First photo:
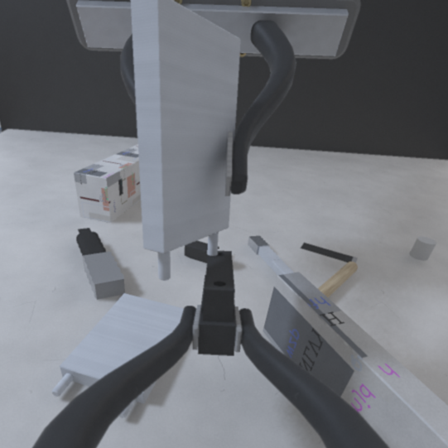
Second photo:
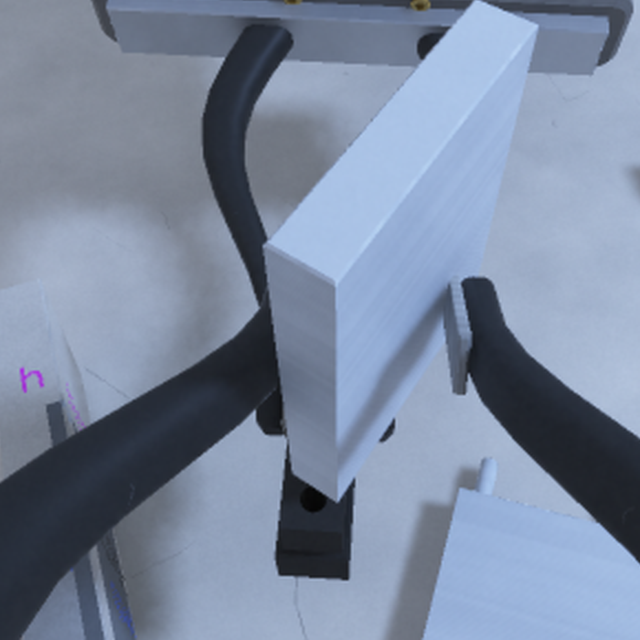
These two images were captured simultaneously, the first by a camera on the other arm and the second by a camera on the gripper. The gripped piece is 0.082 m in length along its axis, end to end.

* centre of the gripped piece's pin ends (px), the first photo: (190, 265)
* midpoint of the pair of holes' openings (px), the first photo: (219, 267)
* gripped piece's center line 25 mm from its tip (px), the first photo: (191, 205)
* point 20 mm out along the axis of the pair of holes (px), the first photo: (222, 219)
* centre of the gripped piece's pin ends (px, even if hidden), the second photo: (385, 409)
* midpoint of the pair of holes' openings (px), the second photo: (321, 408)
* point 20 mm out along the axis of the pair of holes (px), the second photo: (319, 361)
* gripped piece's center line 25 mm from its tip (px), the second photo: (391, 349)
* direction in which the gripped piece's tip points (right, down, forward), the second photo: [0.00, 0.58, 0.82]
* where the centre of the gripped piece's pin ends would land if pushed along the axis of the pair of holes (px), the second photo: (385, 410)
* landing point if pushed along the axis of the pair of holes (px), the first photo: (190, 266)

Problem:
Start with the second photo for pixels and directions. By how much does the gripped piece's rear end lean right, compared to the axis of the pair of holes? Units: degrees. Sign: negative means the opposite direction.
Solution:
0

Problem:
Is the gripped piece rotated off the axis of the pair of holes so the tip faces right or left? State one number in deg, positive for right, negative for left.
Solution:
0

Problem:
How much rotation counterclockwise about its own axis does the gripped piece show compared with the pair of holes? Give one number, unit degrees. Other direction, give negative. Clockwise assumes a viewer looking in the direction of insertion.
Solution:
-30

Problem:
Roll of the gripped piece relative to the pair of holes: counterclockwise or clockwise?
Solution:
clockwise

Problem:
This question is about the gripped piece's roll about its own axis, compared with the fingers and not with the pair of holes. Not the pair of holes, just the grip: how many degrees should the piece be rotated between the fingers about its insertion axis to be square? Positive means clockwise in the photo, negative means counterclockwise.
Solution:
-30°

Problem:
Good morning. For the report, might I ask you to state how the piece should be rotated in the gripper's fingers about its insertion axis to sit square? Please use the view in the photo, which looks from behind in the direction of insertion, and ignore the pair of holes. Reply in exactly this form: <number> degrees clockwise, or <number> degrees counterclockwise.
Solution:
30 degrees counterclockwise

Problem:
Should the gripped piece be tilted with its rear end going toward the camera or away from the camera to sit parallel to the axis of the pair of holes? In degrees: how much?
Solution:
0°

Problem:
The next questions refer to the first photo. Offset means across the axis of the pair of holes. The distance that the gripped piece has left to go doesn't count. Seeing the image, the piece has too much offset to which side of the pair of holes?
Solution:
The left

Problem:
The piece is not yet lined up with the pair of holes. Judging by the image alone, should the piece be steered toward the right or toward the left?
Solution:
Toward the right

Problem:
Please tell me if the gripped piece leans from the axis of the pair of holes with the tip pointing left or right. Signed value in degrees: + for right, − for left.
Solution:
0
